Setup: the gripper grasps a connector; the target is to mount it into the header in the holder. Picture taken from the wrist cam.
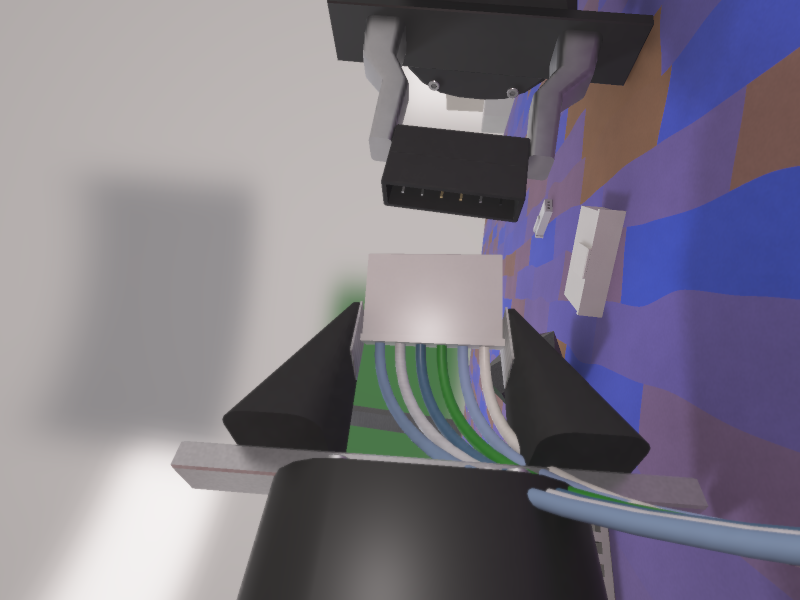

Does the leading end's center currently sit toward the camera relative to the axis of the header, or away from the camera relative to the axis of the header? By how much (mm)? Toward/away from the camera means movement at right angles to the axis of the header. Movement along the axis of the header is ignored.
6.6 mm away
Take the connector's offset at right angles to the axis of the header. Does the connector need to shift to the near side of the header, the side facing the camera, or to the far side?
near
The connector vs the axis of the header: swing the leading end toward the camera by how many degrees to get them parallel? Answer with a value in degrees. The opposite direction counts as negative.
-13
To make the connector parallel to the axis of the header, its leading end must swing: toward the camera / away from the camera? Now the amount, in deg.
13 degrees away
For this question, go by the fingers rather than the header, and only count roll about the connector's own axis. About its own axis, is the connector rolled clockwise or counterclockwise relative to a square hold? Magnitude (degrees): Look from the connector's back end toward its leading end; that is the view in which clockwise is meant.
4 degrees counterclockwise
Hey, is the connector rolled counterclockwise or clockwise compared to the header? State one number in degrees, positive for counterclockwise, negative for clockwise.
4
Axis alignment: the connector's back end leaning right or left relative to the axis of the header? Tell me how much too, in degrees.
8 degrees right
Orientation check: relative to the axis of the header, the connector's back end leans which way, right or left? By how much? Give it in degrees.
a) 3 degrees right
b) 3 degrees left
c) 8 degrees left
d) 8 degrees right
d
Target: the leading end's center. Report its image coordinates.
[434, 258]
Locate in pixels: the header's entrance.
[450, 202]
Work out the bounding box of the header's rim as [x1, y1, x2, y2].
[385, 184, 519, 219]
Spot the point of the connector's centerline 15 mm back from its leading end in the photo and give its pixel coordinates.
[432, 306]
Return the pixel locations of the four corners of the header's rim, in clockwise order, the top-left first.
[385, 184], [519, 200], [512, 219], [387, 203]
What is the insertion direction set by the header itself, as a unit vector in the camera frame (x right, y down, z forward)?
[0.19, -0.89, 0.42]
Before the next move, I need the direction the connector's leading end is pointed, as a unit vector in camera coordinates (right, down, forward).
[0.06, -0.97, 0.23]
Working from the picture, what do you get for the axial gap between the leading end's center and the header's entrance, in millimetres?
16.5
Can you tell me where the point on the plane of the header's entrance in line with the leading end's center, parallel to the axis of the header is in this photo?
[443, 214]
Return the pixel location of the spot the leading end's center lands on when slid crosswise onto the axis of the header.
[442, 247]
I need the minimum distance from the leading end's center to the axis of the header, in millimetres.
6.7
